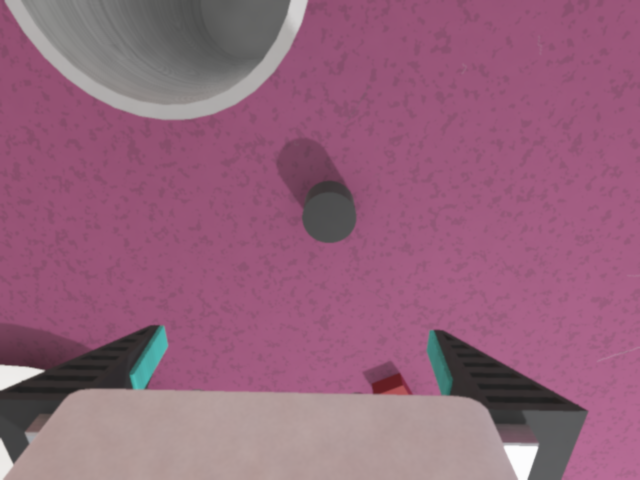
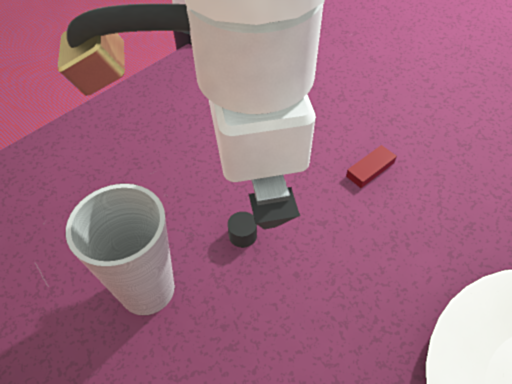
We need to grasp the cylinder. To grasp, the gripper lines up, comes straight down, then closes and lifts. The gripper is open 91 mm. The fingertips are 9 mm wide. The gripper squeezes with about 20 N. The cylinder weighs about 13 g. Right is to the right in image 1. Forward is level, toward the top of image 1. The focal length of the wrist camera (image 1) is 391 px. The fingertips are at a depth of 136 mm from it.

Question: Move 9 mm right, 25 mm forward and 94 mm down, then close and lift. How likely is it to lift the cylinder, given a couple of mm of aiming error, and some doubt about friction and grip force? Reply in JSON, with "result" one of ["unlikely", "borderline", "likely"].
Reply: {"result": "borderline"}
